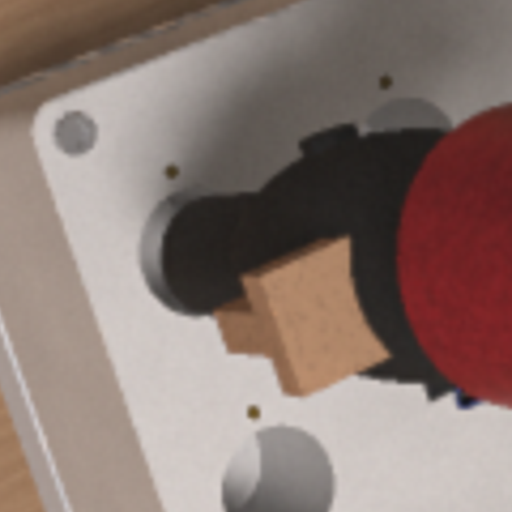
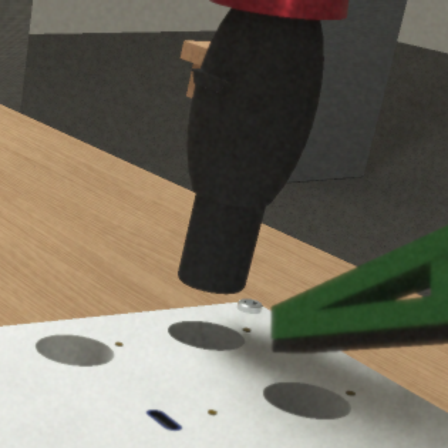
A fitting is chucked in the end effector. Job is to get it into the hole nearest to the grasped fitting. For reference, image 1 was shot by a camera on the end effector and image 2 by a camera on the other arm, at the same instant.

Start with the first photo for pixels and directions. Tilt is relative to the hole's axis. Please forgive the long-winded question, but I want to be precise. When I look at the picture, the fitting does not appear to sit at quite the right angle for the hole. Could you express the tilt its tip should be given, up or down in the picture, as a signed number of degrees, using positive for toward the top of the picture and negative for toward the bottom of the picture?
+2°
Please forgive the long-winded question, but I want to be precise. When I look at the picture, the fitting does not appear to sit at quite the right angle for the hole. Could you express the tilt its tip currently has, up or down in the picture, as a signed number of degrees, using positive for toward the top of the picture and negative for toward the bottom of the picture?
-2°
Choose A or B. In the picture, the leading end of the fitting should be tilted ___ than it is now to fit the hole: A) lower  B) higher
B
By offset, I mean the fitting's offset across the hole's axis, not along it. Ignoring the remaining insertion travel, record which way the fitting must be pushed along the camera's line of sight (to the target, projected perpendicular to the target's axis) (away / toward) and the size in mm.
Away, 4.1 mm
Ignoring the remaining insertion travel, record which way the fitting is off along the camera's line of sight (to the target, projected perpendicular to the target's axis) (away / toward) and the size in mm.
Toward, 4.1 mm
